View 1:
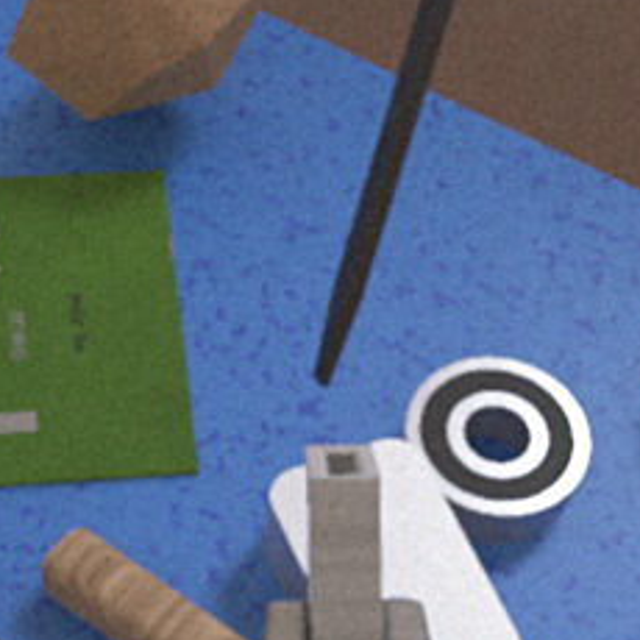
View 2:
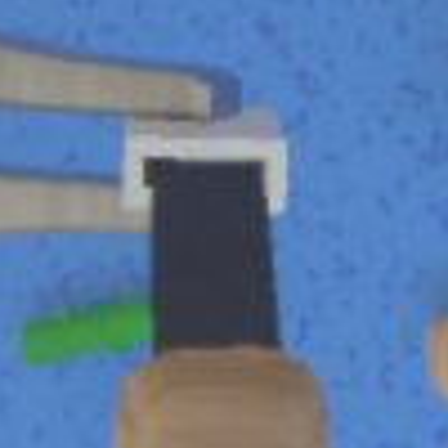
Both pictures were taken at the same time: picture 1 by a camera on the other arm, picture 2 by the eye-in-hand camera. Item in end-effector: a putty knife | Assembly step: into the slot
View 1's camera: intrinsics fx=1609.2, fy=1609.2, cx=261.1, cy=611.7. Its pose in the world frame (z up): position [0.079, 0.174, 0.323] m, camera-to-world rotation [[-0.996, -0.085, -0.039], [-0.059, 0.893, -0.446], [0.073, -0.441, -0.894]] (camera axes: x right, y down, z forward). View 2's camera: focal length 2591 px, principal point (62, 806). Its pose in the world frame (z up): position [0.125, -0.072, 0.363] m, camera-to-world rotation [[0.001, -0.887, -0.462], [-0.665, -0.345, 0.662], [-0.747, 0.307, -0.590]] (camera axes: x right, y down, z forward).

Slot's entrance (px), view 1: (342, 461)
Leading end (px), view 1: (320, 380)
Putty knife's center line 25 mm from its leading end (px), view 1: (404, 104)
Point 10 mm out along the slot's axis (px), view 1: (340, 352)
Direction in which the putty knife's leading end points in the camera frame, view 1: [-0.28, 0.92, 0.27]
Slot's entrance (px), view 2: (205, 174)
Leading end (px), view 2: (206, 163)
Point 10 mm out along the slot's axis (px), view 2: (207, 189)
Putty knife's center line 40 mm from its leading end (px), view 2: (218, 391)
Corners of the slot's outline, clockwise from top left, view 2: (144, 157), (267, 160), (265, 192), (143, 189)
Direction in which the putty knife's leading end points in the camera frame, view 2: [0.02, -0.63, 0.78]
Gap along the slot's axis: 8 mm
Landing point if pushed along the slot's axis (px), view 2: (204, 153)
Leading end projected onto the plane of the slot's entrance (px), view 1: (321, 461)

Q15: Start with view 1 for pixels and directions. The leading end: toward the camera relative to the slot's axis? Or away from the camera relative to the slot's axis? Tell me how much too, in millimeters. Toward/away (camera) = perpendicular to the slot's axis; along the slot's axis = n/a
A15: 0 mm

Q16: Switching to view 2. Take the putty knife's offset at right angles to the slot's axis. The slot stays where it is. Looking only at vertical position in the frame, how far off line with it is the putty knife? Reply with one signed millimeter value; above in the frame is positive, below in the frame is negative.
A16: +2 mm

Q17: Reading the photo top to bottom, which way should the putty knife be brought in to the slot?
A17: Toward the bottom
